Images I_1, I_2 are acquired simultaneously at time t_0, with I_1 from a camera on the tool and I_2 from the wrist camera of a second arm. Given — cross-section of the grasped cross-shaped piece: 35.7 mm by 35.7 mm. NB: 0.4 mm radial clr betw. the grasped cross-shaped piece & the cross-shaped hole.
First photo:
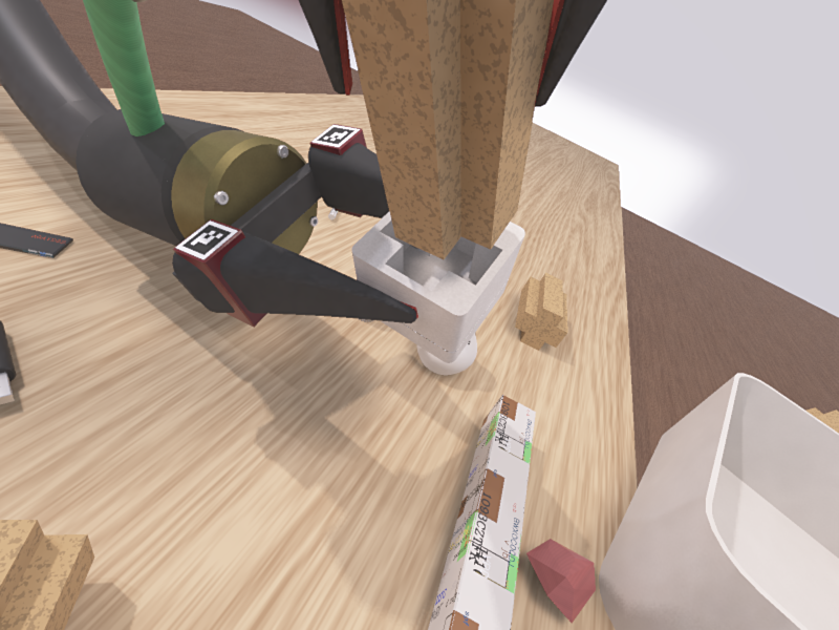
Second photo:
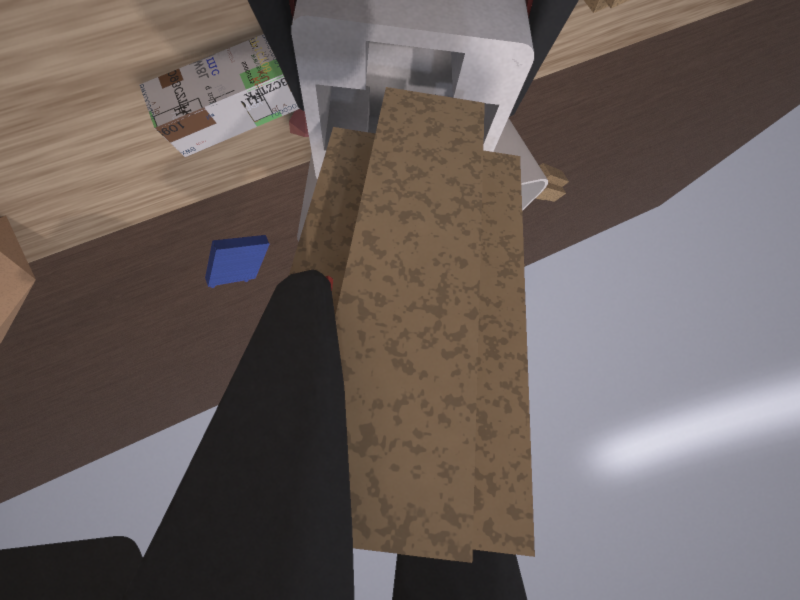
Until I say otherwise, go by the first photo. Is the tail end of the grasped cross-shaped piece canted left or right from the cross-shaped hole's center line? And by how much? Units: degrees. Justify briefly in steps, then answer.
Leading end at [451, 207]
50 mm back along its center line: [445, 21]
If it were straight, that would be at [476, 15]
The difference has a component of 30.1 px left
At about 5.16 px/mm, that's 30.1 / 5.16 = 5.8 mm
Its tail end leans asin(5.8 / 50) = 7° that way, so its leading end points right
Final answer: Left, 7 deg
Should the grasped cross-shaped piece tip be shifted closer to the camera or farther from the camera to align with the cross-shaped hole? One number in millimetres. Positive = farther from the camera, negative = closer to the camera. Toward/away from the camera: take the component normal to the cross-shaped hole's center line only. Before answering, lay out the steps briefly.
The first photo: leading end at [451, 207], cross-shaped hole at [440, 240]
The second photo: leading end at [421, 173], cross-shaped hole at [405, 129]
Let g be the gap along the axis, d the offset away from the first photo's camera, and s the offset to the right in the first photo
s ≈ 2.0 mm
In the first photo it looks 10.1 mm out along the axis: 0.67 g + 0.74 d - 0.01 s = 10.1
In the second photo it looks 8.4 mm out along the axis: 0.69 g - 0.28 d + 0.66 s = 8.4
Solving: g = 11.6 mm, d = 3.2 mm
Final answer: -3.2
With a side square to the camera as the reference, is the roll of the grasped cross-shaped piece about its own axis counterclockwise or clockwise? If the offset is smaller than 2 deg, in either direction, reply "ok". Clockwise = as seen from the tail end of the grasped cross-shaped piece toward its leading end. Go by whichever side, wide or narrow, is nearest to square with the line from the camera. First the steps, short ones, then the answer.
Across its leading end, its midline runs from [403, 187] to [504, 229]
Square to the camera, that would run from [392, 210] to [510, 204]
So it's rolled about 32° clockwise
Final answer: Clockwise
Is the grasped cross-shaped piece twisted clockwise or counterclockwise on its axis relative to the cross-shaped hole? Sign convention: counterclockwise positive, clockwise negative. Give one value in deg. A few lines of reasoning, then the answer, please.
Across its leading end, its midline runs from [403, 187] to [504, 229]
Matched to the cross-shaped hole, that would run from [403, 186] to [503, 230]
So it's rolled about 1° counterclockwise
Final answer: 1
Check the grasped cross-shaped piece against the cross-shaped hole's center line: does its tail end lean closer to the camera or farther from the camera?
Closer
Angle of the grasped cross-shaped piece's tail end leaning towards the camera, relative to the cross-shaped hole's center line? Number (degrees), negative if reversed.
3
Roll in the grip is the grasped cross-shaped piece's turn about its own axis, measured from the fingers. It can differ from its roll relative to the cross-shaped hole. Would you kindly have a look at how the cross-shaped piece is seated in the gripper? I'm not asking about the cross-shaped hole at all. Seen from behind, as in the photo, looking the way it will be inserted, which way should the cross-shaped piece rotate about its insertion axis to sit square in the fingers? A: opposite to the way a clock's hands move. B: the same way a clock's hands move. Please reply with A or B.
A
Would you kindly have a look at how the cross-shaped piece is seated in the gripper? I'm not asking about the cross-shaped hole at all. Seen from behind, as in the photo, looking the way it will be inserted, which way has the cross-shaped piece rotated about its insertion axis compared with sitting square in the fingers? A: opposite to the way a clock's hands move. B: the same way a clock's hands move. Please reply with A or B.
B
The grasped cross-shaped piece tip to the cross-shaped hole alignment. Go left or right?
Left
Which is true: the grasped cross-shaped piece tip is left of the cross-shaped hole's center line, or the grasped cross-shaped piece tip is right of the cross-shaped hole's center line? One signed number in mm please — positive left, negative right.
-2.0
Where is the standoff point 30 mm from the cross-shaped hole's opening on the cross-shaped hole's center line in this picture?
[449, 161]
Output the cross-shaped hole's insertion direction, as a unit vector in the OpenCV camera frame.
[-0.05, 0.53, 0.84]
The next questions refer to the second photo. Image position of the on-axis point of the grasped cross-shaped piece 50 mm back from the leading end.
[389, 423]
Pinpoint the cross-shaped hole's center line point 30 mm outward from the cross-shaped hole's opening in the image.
[402, 250]
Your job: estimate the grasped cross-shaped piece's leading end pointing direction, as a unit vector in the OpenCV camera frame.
[0.11, -0.88, 0.46]
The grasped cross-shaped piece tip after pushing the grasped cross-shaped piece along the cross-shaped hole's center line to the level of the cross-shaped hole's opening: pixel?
[422, 132]
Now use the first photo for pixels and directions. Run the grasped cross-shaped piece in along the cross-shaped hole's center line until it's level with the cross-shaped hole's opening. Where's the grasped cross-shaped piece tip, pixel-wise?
[447, 233]
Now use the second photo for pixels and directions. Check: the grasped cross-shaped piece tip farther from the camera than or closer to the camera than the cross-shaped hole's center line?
Farther
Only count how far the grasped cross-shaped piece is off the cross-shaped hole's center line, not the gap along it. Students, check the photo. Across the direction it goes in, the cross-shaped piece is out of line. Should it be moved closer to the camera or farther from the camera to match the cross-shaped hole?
Closer
